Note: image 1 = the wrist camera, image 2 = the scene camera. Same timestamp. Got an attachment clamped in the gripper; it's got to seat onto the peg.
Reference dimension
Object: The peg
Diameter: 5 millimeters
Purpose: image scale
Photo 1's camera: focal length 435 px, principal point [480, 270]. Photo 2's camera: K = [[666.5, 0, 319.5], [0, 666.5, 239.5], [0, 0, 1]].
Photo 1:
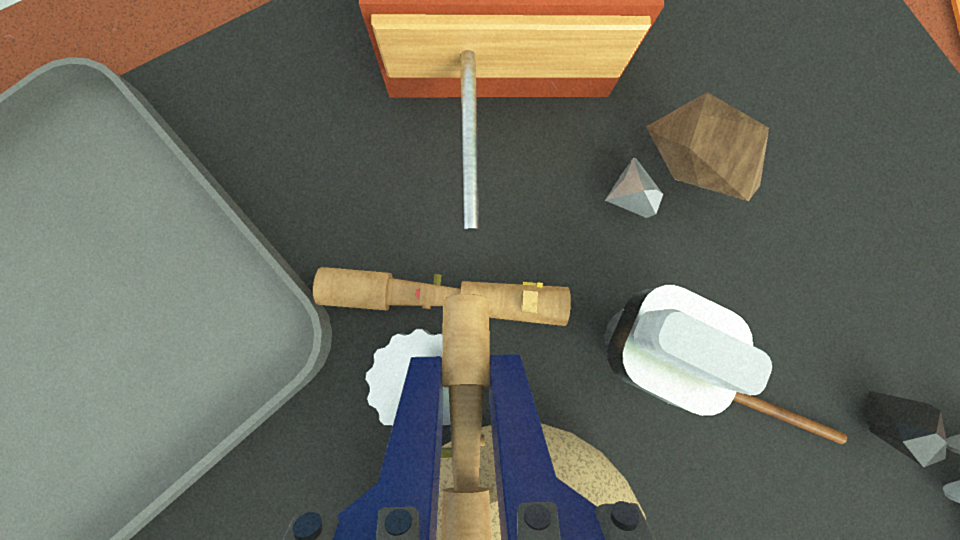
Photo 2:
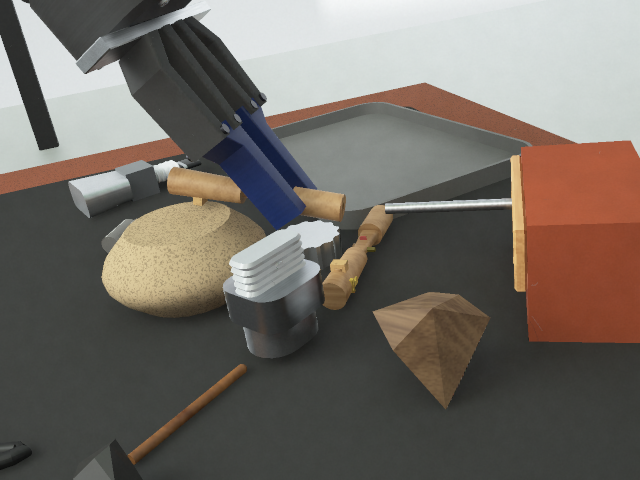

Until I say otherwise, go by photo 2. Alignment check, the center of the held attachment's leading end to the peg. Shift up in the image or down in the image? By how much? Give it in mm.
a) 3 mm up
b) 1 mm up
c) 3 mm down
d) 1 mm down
d

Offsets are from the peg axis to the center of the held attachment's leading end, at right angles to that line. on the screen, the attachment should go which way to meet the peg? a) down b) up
a

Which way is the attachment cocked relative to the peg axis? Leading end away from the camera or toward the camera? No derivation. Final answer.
Away

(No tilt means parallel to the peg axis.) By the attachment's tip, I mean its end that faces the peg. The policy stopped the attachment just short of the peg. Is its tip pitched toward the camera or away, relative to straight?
Its tip is pitched away from the camera.

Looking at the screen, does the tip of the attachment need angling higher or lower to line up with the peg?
Higher

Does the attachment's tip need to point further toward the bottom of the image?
No

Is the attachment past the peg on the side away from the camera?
Yes

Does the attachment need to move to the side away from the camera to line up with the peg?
No
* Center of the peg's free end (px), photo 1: [471, 229]
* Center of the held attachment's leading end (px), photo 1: [465, 299]
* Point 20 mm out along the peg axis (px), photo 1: [472, 295]
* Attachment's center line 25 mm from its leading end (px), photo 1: [465, 386]
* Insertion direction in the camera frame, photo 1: [-0.02, -0.99, 0.13]
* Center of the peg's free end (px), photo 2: [385, 208]
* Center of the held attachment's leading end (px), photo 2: [342, 208]
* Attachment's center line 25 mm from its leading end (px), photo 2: [293, 200]
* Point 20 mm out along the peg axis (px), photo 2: [344, 210]
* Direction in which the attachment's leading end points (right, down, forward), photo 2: [0.97, 0.17, -0.20]
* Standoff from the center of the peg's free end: 21 mm
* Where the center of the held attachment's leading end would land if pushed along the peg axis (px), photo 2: [386, 206]
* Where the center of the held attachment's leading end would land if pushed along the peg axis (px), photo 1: [464, 229]
